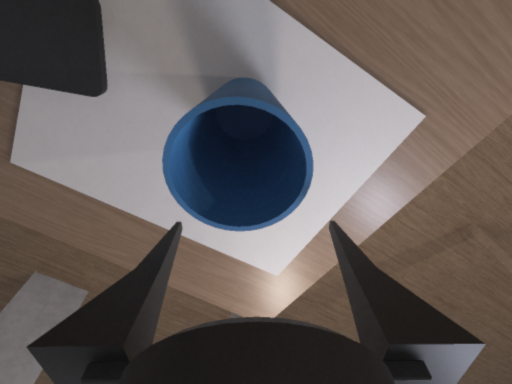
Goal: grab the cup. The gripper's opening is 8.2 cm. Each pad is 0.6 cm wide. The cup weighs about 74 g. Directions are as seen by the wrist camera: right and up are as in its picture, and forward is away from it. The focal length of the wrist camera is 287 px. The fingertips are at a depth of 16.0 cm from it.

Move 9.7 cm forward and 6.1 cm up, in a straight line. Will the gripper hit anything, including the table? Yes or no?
Yes

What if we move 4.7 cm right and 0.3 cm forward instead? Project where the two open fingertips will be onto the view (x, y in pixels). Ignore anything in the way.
[266, 224] and [410, 223]

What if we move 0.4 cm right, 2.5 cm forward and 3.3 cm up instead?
[198, 169] and [325, 168]

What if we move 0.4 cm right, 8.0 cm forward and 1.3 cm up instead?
[211, 197] and [309, 197]

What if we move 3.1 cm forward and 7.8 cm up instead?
[194, 102] and [317, 101]
